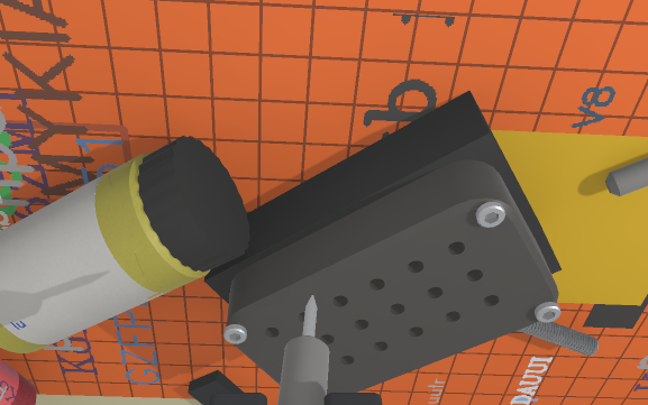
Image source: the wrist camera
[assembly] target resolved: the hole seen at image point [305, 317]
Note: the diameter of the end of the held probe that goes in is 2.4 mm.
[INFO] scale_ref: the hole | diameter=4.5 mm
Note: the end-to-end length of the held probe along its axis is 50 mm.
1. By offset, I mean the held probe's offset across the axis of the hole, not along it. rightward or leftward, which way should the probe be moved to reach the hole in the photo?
leftward

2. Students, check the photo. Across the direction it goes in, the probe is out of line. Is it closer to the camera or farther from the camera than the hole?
Closer

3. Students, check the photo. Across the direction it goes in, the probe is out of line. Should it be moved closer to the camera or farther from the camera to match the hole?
Farther

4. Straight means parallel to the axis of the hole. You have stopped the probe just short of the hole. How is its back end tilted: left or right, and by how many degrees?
Left, 5°

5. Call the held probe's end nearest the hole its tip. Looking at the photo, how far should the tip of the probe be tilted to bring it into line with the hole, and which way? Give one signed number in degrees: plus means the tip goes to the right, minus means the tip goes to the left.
-5°

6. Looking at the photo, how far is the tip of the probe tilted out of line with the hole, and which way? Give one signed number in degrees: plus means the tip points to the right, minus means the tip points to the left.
5°
